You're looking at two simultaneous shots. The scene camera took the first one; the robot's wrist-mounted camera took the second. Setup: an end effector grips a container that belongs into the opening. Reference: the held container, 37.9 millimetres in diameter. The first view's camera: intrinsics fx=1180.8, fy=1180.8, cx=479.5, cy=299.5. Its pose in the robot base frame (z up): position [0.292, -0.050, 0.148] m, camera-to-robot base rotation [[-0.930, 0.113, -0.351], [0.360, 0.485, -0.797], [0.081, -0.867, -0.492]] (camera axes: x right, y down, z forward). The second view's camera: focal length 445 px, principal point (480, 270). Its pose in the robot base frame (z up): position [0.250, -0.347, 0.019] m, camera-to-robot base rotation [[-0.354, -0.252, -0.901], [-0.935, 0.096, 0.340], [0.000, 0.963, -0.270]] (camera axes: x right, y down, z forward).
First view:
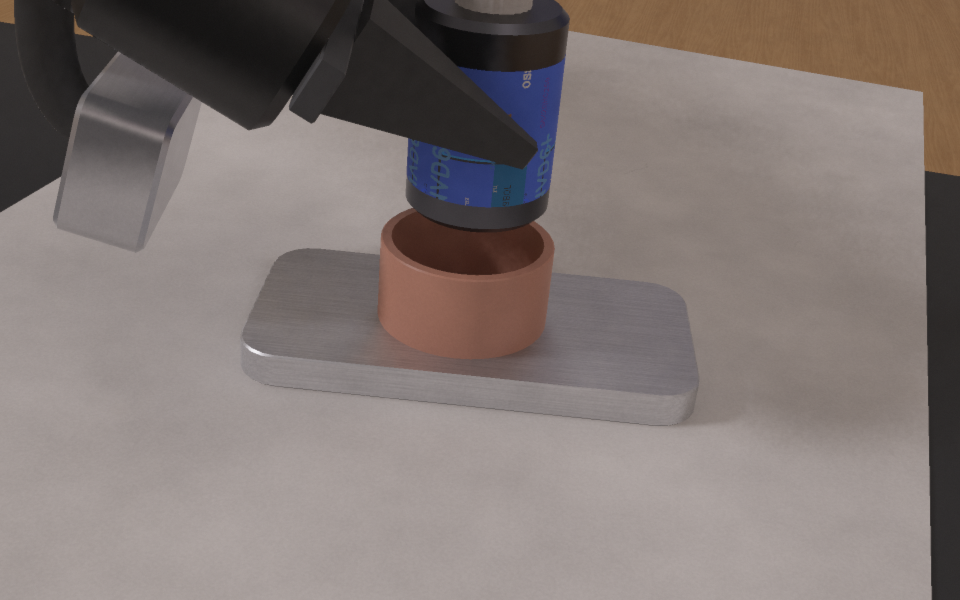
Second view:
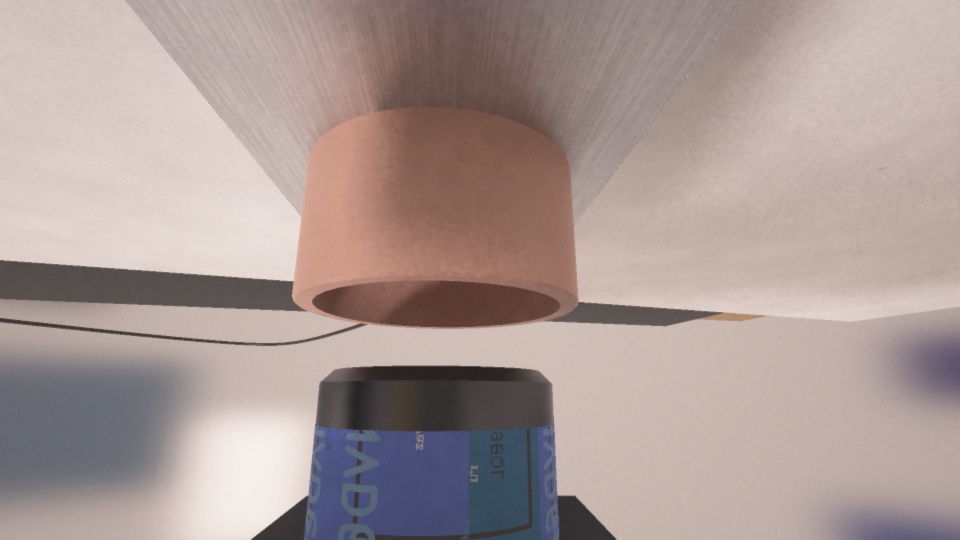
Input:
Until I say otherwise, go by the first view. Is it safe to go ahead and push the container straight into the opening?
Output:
Not yet. Move the container 1.4 mm to the left. Then slide it straight in.

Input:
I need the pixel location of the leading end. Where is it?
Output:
(476, 204)

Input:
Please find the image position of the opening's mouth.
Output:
(468, 238)

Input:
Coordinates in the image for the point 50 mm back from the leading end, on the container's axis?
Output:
(492, 19)

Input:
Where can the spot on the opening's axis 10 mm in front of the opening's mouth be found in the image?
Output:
(471, 205)

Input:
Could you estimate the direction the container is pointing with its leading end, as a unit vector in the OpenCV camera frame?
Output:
[-0.08, 0.87, 0.49]

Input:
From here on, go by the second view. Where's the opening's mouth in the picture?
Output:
(439, 309)

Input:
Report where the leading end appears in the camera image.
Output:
(438, 371)

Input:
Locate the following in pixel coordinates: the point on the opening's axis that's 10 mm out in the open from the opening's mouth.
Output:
(437, 369)

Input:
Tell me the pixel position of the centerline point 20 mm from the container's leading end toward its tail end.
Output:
(435, 502)

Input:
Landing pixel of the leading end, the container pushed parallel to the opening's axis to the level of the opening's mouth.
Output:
(440, 311)

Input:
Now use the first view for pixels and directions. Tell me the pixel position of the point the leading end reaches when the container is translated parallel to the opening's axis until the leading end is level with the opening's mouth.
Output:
(473, 238)
